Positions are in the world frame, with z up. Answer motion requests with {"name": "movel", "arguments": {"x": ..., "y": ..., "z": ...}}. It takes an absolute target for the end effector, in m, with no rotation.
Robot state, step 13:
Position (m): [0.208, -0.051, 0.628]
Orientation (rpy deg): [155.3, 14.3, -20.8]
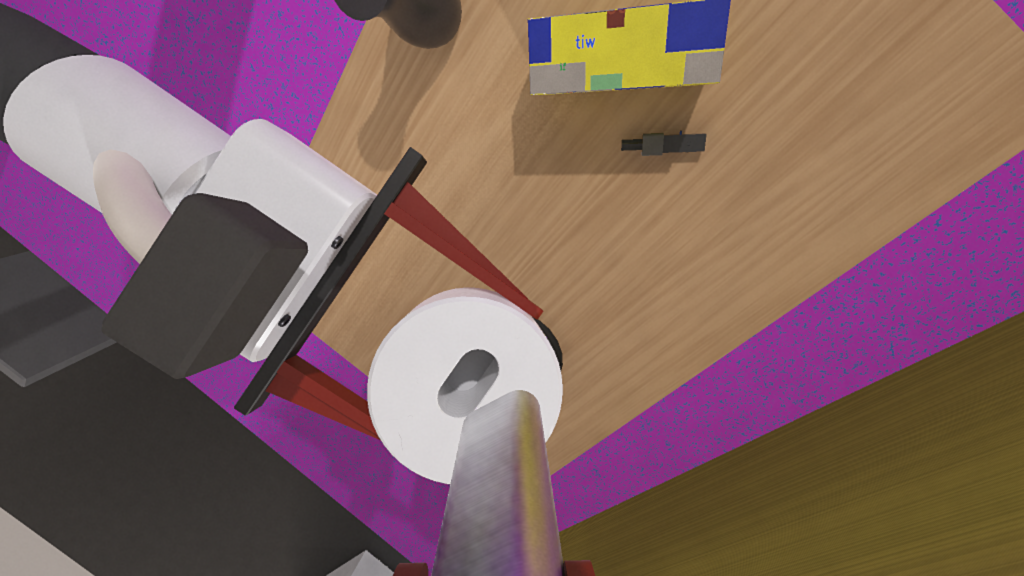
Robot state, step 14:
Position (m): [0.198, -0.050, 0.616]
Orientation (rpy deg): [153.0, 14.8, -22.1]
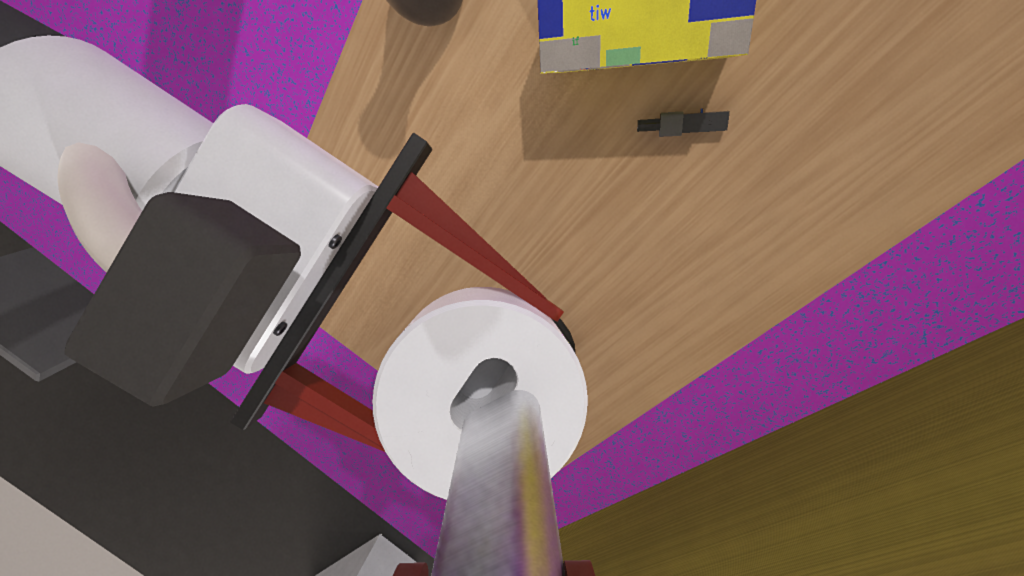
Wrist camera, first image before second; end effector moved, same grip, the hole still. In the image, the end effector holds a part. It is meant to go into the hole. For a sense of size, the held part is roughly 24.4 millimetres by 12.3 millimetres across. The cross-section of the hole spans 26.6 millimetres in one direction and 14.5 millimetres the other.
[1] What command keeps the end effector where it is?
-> {"name": "movel", "arguments": {"x": 0.198, "y": -0.050, "z": 0.616}}
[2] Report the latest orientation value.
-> [153.0, 14.8, -22.1]
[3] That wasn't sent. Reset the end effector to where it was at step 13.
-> {"name": "movel", "arguments": {"x": 0.208, "y": -0.051, "z": 0.628}}
